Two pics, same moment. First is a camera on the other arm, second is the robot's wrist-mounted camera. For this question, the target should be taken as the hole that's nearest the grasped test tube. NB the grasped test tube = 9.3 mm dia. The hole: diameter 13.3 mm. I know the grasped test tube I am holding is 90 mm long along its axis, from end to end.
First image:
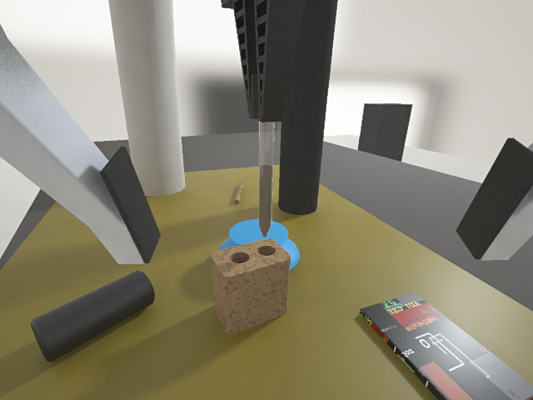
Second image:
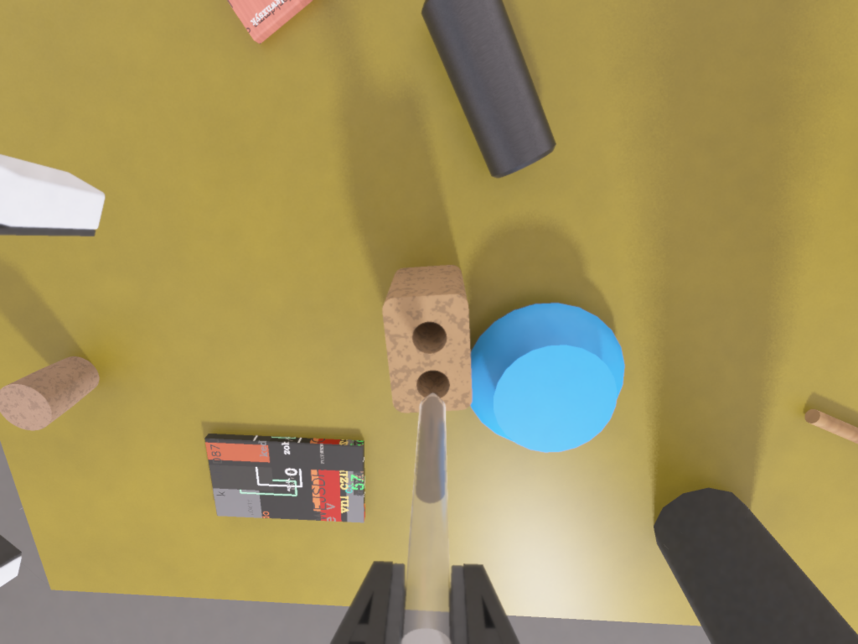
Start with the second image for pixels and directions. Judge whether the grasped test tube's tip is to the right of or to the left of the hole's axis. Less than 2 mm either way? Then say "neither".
neither
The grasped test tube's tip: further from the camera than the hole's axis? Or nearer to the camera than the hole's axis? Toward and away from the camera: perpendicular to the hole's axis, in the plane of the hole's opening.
nearer
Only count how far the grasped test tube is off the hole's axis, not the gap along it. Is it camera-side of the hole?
Yes.
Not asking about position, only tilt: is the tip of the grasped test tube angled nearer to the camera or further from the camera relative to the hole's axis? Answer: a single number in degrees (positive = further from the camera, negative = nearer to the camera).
0
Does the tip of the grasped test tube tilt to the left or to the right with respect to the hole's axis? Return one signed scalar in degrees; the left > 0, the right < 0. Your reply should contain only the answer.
0
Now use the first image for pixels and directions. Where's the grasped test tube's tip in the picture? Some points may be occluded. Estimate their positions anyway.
(264,236)
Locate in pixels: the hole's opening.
(266,250)
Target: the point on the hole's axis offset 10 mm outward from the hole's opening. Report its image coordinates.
(266,238)
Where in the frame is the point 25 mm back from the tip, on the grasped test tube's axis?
(265,203)
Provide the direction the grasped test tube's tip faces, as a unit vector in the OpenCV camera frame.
[-0.02, 0.93, 0.37]
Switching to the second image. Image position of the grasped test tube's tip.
(432,395)
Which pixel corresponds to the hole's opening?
(433,385)
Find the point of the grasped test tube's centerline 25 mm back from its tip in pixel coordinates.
(431,435)
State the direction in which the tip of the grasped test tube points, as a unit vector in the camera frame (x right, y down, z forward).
[0.02, -0.35, 0.94]
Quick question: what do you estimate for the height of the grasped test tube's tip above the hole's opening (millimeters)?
11.3
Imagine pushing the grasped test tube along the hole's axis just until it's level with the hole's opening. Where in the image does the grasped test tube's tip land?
(433,381)
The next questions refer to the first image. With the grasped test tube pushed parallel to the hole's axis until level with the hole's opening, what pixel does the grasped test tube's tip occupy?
(264,251)
